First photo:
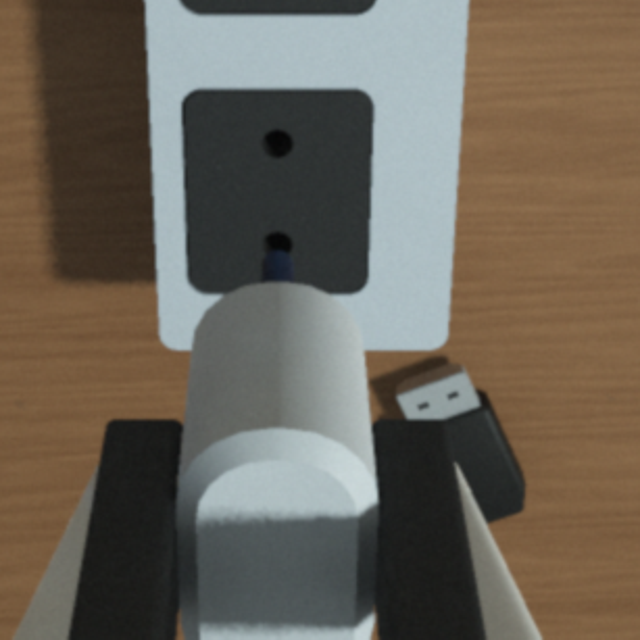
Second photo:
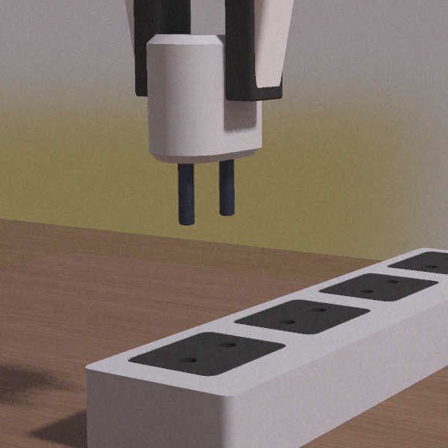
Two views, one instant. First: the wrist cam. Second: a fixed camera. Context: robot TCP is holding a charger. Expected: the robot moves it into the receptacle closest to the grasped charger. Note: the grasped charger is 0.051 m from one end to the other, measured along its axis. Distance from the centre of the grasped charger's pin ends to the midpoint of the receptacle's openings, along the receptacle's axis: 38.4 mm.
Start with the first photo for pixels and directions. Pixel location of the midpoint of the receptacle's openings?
(277, 195)

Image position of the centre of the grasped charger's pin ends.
(277, 320)

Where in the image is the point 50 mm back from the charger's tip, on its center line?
(277, 571)

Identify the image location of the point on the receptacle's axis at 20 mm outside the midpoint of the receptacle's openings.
(277, 256)

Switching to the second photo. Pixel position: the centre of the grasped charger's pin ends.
(207, 219)

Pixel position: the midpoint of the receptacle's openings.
(208, 352)

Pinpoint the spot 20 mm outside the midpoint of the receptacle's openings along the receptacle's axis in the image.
(207, 283)

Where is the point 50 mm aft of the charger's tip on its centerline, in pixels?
(205, 39)

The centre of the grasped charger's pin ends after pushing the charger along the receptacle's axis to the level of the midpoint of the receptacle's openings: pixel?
(208, 352)

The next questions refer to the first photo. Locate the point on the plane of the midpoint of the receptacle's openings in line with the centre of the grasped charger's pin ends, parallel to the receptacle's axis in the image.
(277, 193)

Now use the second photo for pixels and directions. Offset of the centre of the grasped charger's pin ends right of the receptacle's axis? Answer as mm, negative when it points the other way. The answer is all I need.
0

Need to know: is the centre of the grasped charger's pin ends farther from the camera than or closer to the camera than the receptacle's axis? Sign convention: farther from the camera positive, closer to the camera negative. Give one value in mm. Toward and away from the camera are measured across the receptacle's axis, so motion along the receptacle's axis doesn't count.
0

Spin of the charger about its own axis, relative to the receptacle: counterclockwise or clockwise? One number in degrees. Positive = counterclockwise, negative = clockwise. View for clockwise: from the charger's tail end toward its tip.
0.0
